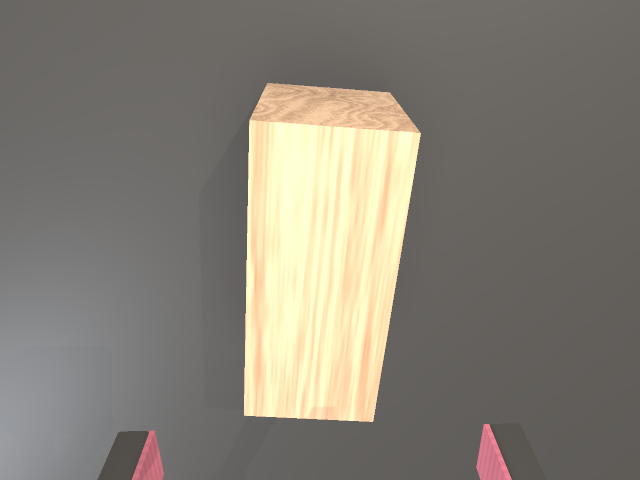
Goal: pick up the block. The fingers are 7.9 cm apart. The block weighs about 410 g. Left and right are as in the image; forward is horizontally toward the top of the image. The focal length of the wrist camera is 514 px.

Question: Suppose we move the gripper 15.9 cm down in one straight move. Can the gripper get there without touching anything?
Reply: Yes.
